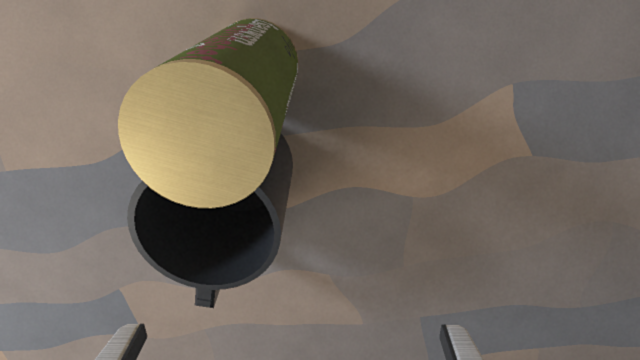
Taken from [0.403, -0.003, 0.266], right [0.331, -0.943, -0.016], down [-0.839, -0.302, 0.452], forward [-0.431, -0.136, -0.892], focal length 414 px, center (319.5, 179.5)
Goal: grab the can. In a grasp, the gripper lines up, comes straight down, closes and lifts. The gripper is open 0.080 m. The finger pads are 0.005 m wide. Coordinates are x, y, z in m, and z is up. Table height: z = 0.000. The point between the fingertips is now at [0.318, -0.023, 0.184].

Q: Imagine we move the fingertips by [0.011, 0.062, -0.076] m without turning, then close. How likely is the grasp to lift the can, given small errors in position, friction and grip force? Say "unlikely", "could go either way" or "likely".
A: unlikely

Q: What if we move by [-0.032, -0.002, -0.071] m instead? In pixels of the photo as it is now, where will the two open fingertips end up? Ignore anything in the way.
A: [199, 258] and [373, 258]

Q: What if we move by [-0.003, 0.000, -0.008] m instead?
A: [155, 315] and [428, 316]

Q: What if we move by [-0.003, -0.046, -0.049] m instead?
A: [309, 268] and [512, 268]
